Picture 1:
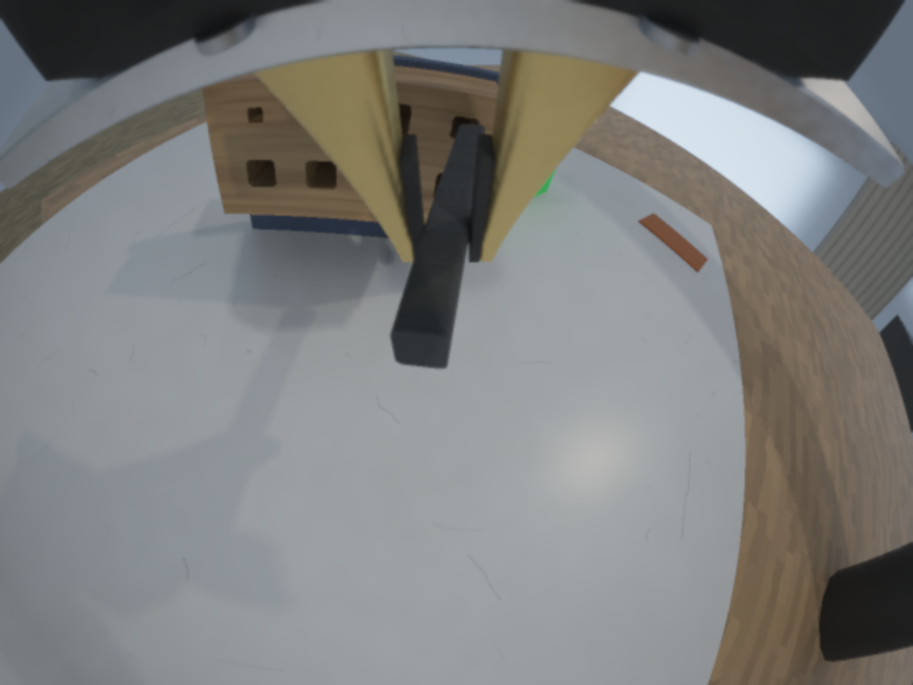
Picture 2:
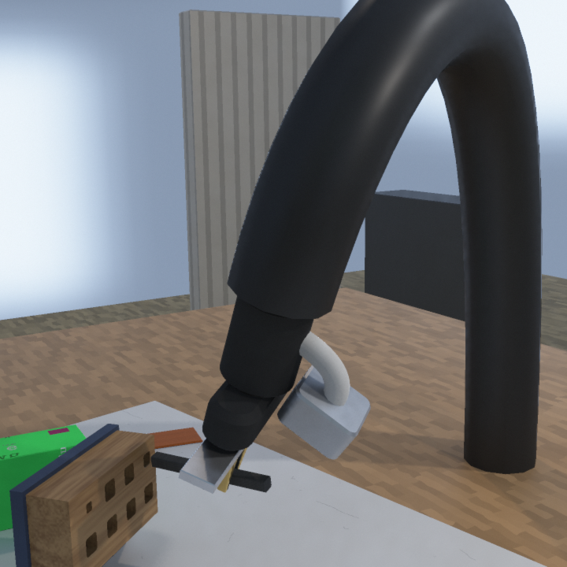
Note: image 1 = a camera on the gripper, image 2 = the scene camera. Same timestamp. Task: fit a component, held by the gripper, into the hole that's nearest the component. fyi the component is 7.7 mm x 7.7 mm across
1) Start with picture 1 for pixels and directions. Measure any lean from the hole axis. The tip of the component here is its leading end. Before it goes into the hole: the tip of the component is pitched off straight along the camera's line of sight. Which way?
Away from the lens
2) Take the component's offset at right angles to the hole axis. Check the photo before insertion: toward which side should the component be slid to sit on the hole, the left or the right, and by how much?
The left, 2.0 mm
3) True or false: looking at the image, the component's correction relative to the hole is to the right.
False
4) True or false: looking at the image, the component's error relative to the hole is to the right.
True
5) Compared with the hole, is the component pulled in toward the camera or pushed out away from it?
Pushed out
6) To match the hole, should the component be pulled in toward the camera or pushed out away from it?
Pulled in
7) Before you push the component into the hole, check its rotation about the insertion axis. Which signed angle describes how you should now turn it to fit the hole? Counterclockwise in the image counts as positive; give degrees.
-11°
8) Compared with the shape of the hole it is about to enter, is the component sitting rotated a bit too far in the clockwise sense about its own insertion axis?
No
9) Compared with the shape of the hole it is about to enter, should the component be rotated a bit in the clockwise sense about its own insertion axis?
Yes
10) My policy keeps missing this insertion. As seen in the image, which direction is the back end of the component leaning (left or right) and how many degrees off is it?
Left, 9 degrees
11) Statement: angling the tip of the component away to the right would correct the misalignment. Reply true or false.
false
